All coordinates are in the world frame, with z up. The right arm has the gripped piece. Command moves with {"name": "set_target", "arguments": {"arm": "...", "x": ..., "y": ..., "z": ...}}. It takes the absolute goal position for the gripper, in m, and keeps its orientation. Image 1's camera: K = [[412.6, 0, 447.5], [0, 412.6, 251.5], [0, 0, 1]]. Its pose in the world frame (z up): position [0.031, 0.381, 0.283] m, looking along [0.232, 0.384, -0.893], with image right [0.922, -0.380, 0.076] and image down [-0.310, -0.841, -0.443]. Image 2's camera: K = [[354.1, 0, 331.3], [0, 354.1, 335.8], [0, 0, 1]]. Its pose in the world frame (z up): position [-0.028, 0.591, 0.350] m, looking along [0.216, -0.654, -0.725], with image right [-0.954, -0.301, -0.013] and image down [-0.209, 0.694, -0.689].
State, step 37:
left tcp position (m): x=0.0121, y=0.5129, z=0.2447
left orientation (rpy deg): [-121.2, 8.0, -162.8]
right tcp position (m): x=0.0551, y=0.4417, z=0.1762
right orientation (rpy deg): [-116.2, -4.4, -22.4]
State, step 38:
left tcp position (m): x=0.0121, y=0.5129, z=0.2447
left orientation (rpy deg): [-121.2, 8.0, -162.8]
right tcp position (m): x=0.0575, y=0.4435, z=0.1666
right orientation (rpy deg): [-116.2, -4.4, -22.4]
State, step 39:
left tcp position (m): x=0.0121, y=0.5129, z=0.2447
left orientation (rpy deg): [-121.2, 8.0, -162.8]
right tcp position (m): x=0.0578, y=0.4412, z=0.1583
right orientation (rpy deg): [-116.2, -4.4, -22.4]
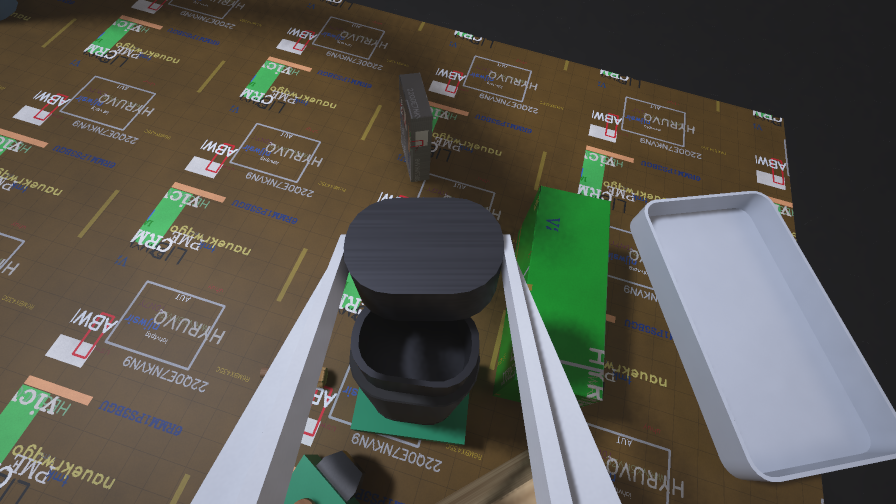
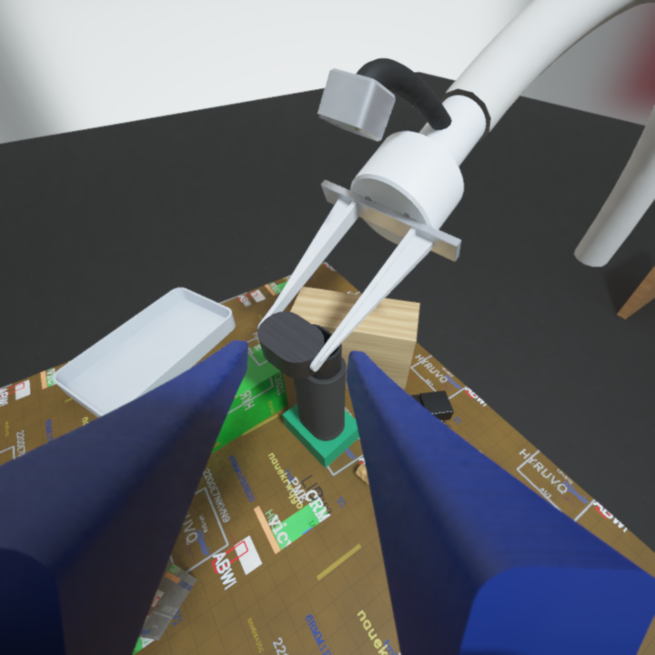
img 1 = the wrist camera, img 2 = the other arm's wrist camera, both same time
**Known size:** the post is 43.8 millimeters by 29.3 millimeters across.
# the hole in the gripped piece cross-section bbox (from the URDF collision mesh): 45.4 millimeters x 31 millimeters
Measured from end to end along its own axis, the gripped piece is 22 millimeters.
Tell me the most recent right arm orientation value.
[-116.2, -4.4, -22.4]

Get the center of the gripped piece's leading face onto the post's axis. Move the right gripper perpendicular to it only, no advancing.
{"name": "set_target", "arguments": {"arm": "right", "x": 0.0462, "y": 0.4215, "z": 0.1583}}
